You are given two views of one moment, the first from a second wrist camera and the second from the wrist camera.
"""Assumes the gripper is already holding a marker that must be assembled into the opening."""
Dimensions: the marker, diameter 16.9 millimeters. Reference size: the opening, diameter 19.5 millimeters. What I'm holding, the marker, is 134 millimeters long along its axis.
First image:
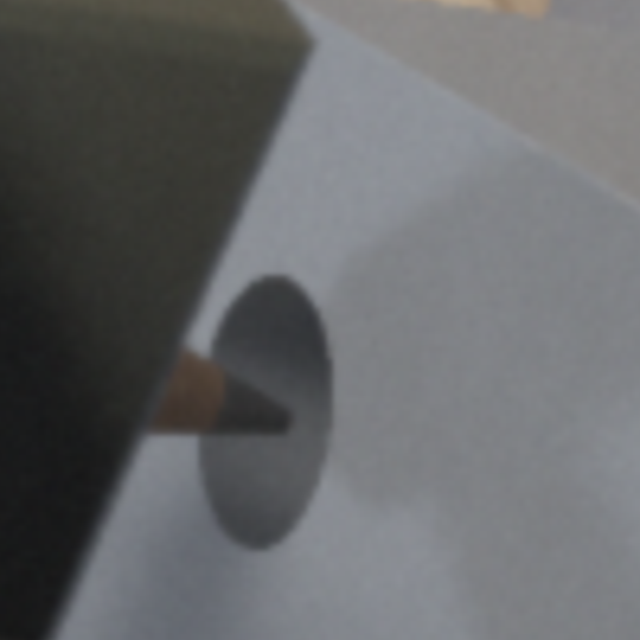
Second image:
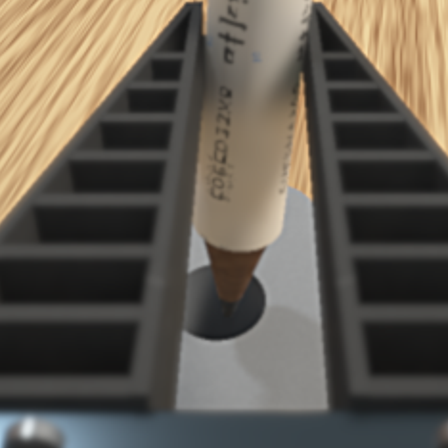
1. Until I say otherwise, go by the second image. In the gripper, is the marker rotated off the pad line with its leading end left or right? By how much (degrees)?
5° left
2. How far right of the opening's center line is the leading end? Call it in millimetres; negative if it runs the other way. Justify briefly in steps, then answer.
Leading end at [228, 314], opening at [218, 300]
Gap along the axis ≈ 0.3 mm
Pushed straight in, it lands at [228, 315]
Its miss has a component of 9.0 px right
Scale that way ≈ 4.96 px/mm
Offset = 9.0 / 4.96 = 1.8 mm
So: 1.8
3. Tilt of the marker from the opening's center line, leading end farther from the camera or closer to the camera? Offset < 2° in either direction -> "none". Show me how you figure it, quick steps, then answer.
If it were straight, the marker would be seen about 39° from end-on
It's seen about 45° from end-on
Its rear end leans 45 - 39 = 6° farther from the camera, so its leading end points closer to the camera
So: closer
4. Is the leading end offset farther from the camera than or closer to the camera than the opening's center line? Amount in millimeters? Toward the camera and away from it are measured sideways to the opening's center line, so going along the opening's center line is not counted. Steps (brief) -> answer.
The second image: leading end at [228, 314], opening at [218, 300]
The first image: leading end at [286, 421], opening at [260, 410]
Let g be the gap along the axis, d the offset away from the second image's camera, and s the offset to the right in the second image
s ≈ 1.8 mm
In the second image it looks -2.8 mm out along the axis: 0.64 g + 0.77 d - 0.01 s = -2.8
In the first image it looks -1.7 mm out along the axis: 0.89 g + 0.38 d - 0.24 s = -1.7
Solving: g = 0.2 mm, d = -3.8 mm
So: 3.8 mm closer
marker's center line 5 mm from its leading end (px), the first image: [217, 402]
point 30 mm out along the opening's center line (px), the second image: [214, 189]
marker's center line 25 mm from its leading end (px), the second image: [238, 213]
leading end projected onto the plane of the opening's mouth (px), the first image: [290, 422]
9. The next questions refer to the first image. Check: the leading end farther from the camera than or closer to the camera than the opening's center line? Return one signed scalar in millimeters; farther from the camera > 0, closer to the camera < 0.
-4.3
